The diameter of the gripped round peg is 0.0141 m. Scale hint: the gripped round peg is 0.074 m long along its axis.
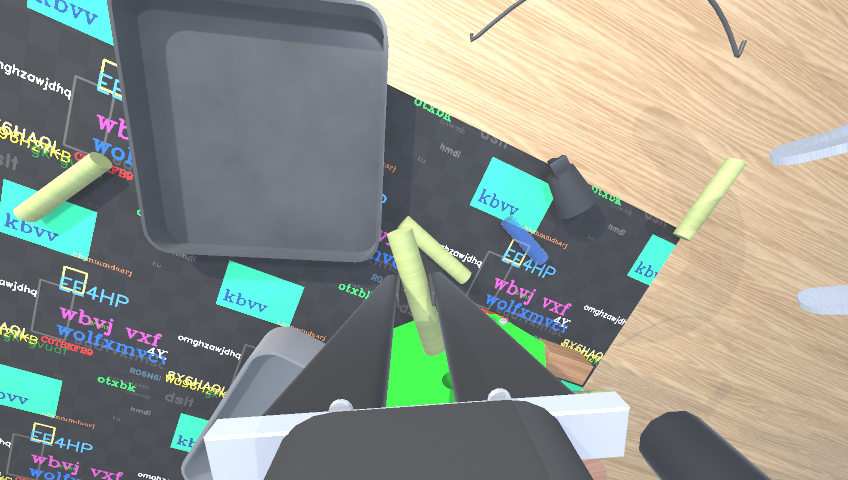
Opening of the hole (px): [455, 379]
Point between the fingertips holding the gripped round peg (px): [414, 278]
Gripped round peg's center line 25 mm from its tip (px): [424, 311]
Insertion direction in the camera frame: [0.14, 0.95, 0.27]
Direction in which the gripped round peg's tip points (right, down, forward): [0.27, 0.93, 0.24]
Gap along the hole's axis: 27.5 mm
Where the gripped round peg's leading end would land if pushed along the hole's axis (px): [441, 386]
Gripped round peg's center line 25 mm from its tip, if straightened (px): [429, 310]
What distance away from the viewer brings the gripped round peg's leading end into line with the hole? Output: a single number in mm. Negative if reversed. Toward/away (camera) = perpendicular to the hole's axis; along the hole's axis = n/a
4.6
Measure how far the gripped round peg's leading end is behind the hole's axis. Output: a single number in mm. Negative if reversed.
-4.6
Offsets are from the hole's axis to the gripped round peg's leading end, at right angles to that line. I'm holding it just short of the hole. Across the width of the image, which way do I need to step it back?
To the right.
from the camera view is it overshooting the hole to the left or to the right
to the left
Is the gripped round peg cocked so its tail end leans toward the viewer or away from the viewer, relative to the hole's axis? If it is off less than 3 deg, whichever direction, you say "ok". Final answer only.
ok
